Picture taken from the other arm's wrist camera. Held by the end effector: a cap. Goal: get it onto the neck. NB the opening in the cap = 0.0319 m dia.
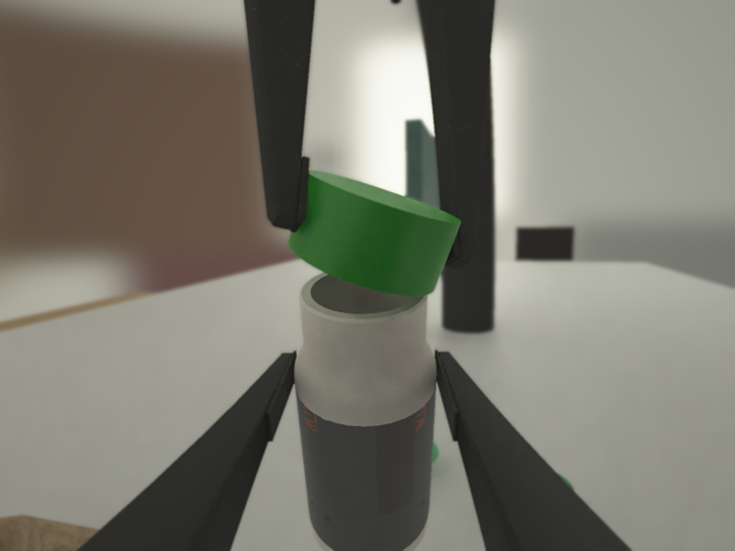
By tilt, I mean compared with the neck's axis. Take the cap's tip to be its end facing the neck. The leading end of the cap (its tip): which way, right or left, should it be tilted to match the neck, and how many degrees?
Right, 19°

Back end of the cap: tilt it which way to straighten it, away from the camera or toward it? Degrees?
Toward the camera, 7°

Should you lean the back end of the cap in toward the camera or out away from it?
toward

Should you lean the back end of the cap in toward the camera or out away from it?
toward
